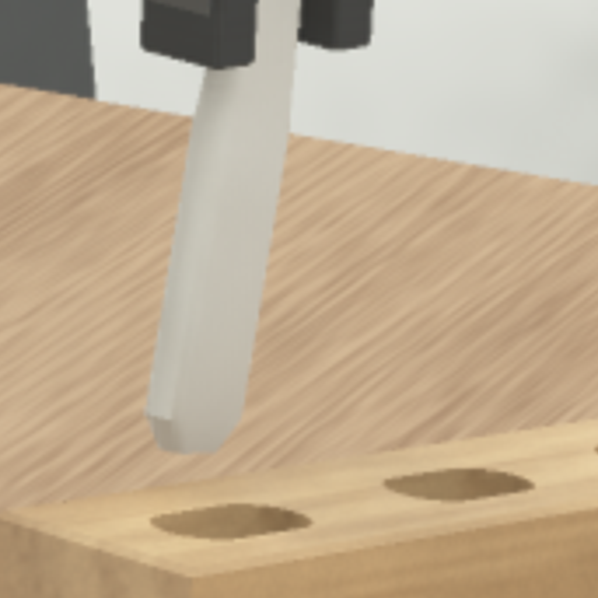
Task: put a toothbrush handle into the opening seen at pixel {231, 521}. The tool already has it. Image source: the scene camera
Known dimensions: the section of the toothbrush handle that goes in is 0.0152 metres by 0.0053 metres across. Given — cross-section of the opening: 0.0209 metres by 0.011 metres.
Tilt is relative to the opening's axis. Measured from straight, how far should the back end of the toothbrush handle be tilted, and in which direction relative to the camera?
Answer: 5°, toward the camera

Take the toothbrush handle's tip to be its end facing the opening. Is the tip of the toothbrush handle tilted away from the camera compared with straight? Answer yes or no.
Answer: no

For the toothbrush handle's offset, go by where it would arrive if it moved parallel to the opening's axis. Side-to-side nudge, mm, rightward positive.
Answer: 5.5 mm

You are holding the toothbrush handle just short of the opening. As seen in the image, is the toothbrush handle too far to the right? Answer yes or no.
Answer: No

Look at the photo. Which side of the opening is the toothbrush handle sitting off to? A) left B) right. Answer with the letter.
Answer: A

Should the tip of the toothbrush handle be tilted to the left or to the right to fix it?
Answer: The tip should be tilted to the right.

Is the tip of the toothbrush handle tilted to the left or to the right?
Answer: The tip is tilted to the left.

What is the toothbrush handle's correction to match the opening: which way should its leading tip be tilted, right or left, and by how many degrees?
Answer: Right, 4 degrees

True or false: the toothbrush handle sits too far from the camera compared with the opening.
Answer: True
